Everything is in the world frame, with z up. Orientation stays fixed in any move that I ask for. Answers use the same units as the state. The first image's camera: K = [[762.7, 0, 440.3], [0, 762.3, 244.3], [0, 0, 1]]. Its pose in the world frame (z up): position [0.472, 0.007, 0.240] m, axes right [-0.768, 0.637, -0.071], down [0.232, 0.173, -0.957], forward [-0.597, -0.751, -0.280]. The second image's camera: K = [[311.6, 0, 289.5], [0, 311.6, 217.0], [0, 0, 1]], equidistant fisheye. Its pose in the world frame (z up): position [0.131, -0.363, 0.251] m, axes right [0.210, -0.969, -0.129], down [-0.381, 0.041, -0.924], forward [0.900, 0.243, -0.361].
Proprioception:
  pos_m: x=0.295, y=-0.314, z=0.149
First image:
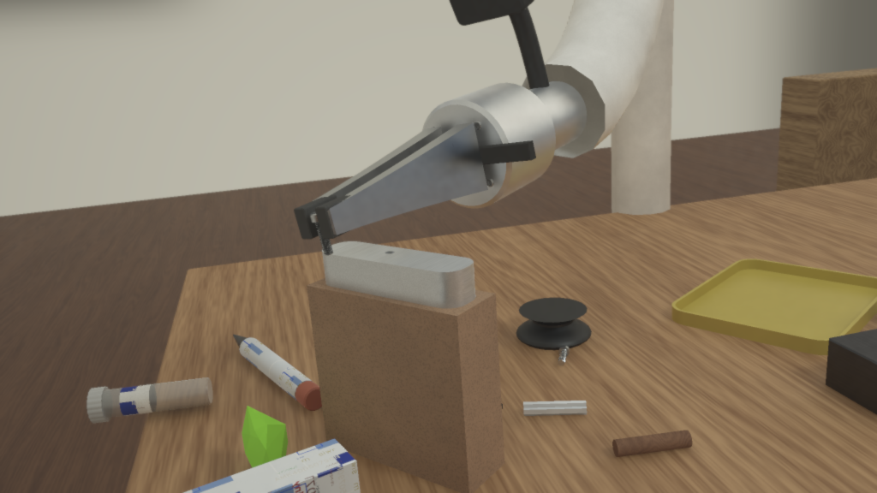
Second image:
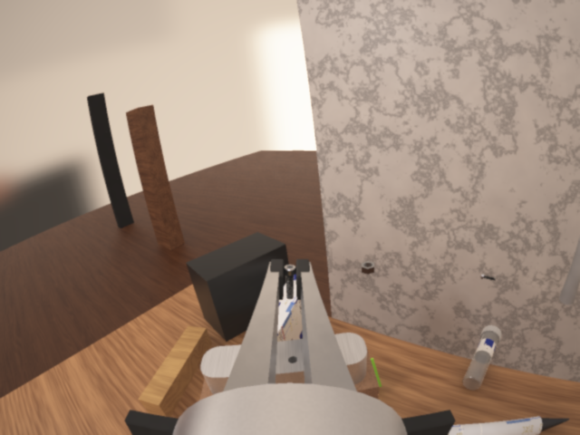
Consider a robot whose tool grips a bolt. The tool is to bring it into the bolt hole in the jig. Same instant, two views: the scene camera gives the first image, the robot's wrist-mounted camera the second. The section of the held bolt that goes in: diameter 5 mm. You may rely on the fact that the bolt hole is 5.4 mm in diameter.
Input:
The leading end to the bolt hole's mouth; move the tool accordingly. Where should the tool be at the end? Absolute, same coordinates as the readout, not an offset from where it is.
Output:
x=0.252, y=-0.323, z=0.137
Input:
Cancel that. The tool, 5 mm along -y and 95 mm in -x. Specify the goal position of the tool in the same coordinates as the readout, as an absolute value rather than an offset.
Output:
x=0.200, y=-0.319, z=0.149
